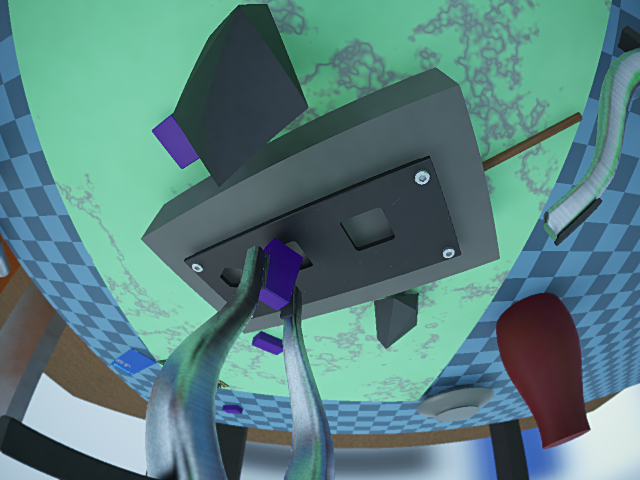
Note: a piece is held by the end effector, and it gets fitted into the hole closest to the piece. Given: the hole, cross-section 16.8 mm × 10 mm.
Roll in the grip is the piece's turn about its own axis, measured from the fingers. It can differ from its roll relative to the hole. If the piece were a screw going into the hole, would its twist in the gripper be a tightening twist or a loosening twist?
It would be a loosening twist of 24 degrees.
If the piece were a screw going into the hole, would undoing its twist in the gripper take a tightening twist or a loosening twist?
It would take a tightening twist of 24 degrees.
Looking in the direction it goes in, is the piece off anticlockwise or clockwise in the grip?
anticlockwise
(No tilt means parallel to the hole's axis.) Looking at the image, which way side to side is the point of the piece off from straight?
Right
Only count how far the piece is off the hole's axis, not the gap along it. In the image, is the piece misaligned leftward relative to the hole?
Yes
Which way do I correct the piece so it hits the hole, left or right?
right
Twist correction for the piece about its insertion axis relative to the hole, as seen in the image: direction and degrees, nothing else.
clockwise 23°
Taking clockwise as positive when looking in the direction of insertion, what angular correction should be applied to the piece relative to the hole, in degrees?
23°
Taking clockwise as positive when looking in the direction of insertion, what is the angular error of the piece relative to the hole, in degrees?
-23°
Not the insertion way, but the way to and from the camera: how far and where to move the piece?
4.2 mm farther from the camera
